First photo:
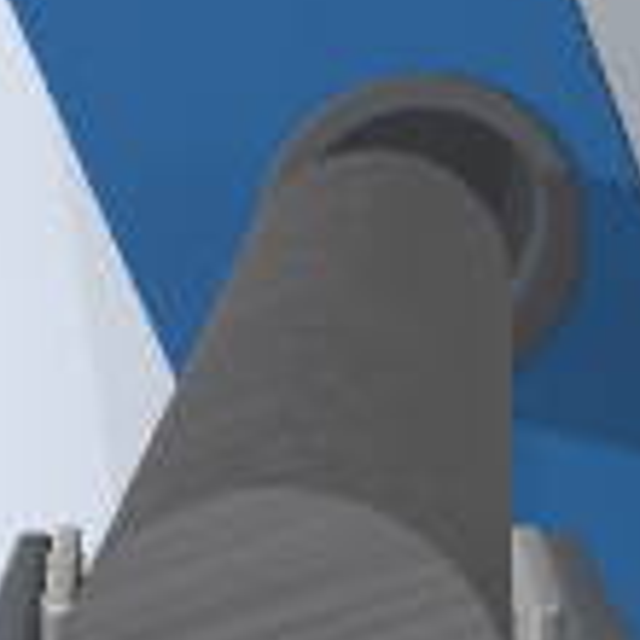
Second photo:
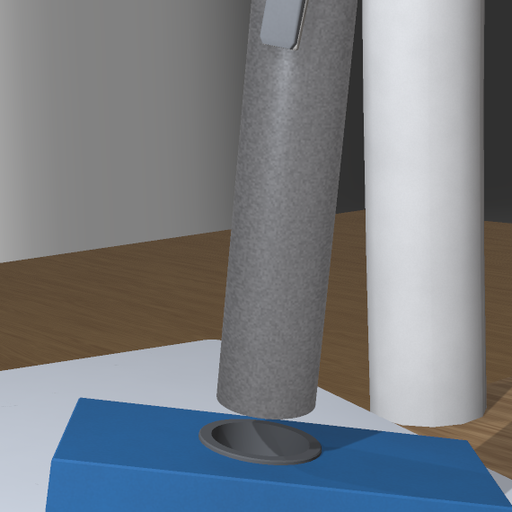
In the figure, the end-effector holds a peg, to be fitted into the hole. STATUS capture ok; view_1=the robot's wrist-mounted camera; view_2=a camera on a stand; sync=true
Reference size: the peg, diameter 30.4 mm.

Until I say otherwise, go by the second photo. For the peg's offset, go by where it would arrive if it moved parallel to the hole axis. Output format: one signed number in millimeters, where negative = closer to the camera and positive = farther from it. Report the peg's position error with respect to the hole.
-6.4

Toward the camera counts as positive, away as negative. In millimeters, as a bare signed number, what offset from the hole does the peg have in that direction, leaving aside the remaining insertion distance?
6.4

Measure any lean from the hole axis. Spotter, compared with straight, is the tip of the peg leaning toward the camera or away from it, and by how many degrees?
Away from the camera, 5°

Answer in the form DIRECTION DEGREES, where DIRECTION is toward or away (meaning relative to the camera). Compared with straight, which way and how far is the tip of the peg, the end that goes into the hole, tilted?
away 5
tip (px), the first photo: (374, 285)
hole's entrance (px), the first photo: (421, 241)
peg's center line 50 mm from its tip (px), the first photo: (349, 397)
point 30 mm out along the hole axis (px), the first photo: (439, 298)
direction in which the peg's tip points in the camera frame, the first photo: [0.10, -0.33, 0.94]
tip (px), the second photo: (266, 399)
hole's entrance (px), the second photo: (260, 438)
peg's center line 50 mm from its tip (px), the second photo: (281, 240)
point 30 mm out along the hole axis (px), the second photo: (273, 344)
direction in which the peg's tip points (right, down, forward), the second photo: [-0.09, 0.98, 0.16]
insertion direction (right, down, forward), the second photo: [-0.13, 0.99, 0.07]
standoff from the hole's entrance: 0.0143 m
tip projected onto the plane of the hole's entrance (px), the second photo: (260, 445)
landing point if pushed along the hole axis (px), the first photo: (368, 258)
